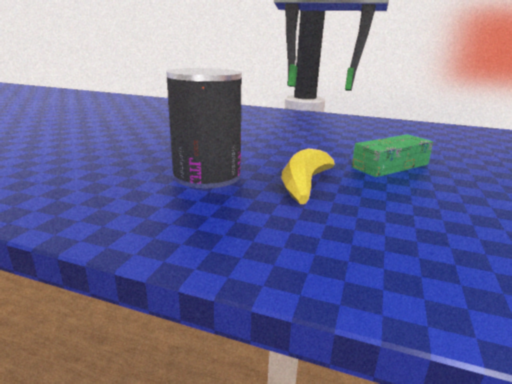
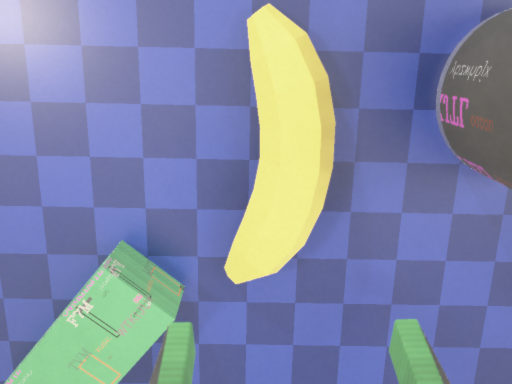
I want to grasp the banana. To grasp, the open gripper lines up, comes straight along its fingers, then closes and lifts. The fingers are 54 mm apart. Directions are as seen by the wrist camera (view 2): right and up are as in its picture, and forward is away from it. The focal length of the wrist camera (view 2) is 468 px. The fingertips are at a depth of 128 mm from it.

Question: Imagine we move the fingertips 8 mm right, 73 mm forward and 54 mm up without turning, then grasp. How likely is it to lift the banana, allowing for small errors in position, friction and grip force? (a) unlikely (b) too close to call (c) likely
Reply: c

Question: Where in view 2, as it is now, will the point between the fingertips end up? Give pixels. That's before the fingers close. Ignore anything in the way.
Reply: (297, 158)

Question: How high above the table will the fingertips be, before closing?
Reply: 10 mm

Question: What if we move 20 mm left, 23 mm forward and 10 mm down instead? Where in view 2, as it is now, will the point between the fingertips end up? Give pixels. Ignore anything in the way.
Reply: (226, 345)

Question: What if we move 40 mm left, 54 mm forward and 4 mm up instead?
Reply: (179, 283)
